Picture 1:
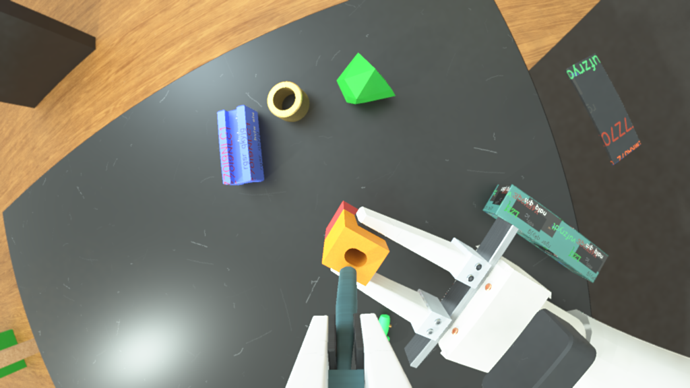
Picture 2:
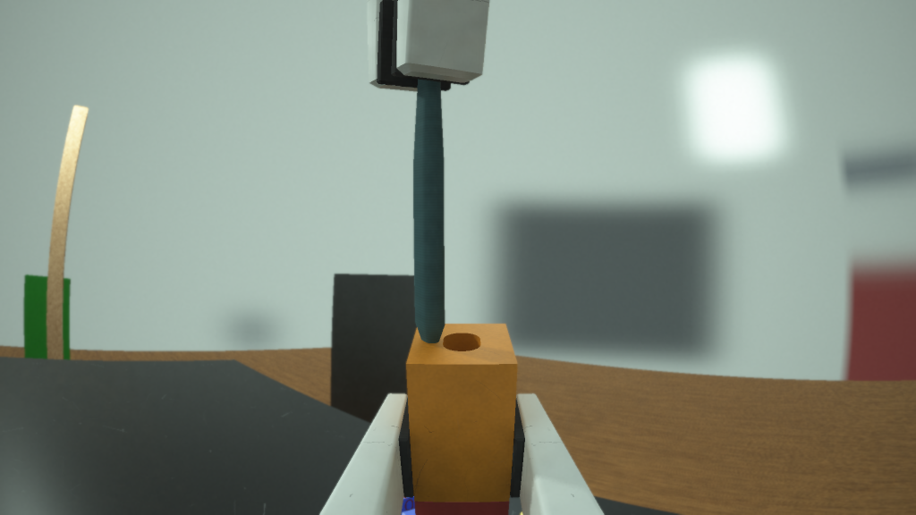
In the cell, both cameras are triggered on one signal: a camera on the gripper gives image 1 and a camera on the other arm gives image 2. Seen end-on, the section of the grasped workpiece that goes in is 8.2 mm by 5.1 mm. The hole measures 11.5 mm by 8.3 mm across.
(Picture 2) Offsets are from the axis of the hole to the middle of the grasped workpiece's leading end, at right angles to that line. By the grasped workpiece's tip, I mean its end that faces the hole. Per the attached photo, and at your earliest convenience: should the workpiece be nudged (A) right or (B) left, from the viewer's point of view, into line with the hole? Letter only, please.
A
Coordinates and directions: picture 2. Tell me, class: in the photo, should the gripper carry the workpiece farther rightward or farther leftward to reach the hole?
It should carry it farther rightward.
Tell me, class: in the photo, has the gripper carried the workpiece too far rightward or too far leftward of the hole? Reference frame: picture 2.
It has carried it too far leftward.
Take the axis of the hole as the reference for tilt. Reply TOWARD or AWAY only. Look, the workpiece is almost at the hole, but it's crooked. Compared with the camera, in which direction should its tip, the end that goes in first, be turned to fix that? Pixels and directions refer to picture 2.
AWAY
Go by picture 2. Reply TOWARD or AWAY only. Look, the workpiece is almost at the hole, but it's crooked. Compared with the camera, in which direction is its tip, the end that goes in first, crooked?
TOWARD
